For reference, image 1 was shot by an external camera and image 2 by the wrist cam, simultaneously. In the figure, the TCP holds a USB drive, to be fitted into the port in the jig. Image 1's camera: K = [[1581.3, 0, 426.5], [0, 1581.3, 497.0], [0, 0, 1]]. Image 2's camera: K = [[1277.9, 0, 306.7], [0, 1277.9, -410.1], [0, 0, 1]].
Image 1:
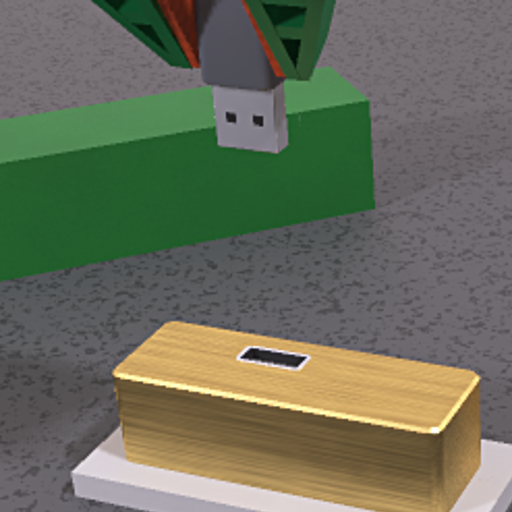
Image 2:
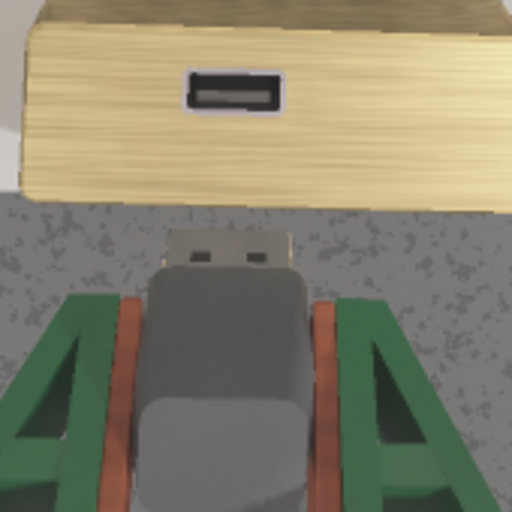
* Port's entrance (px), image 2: (234, 92)
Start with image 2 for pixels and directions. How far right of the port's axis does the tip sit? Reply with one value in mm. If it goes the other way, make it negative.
-0.1
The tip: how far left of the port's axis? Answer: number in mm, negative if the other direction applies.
0.1
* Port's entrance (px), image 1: (273, 357)
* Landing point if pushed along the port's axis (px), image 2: (233, 92)
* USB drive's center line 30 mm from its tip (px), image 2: (222, 449)
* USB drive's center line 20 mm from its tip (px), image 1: (242, 33)
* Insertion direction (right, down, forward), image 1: [0.03, 0.83, 0.55]
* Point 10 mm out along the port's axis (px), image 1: (269, 311)
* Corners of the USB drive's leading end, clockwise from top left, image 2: (168, 227), (290, 229), (288, 275), (166, 273)
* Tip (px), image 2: (228, 251)
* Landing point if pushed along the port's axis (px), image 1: (273, 357)
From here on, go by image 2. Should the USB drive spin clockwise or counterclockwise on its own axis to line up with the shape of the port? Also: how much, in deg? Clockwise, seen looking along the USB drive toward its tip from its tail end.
0°
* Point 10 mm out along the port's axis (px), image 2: (233, 121)
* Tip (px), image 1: (253, 145)
